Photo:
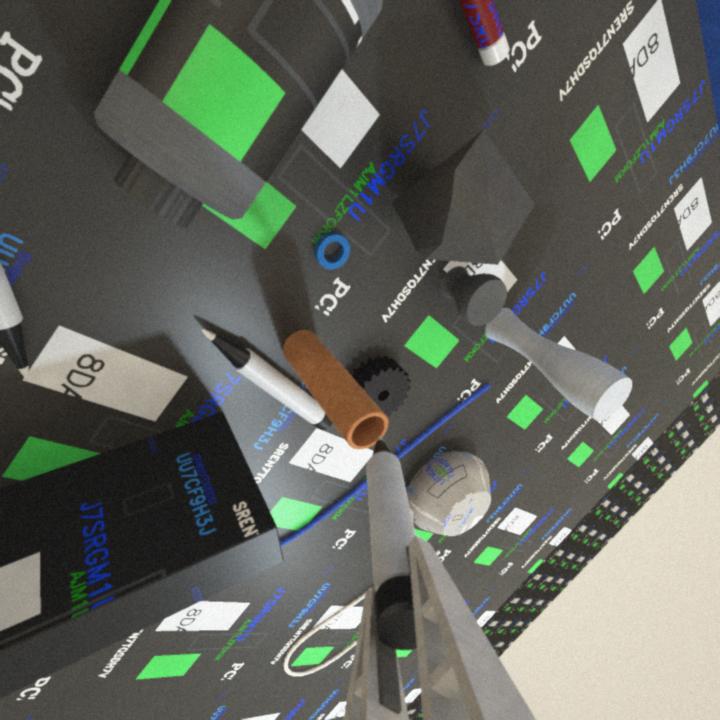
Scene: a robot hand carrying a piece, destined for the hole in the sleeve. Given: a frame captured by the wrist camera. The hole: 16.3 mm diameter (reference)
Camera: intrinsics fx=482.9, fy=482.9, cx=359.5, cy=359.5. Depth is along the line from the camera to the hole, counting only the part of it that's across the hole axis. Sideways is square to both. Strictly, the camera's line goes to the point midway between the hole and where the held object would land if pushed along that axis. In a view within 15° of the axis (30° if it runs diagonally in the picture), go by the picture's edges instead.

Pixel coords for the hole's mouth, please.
(368, 431)
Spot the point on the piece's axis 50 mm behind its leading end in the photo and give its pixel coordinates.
(388, 500)
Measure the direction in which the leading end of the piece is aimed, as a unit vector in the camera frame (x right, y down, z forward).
[-0.02, -0.24, 0.97]
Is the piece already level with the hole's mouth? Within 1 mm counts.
No
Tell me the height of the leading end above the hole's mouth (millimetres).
8.1 mm
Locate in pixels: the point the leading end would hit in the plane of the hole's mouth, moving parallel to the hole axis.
(369, 425)
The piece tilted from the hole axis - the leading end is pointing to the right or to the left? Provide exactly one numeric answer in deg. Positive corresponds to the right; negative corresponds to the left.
+12
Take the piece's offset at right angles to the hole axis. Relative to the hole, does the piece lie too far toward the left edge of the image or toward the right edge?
It lies too far toward the right edge.
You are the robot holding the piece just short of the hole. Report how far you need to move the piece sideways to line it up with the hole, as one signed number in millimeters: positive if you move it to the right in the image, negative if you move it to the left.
-2.0 mm
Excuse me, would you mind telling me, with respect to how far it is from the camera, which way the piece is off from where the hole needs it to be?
Too near the camera
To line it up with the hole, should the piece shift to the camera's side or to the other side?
the other side
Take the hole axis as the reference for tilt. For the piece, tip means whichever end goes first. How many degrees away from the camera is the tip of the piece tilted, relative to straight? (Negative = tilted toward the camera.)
32°
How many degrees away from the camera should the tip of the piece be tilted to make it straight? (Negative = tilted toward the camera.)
-32°
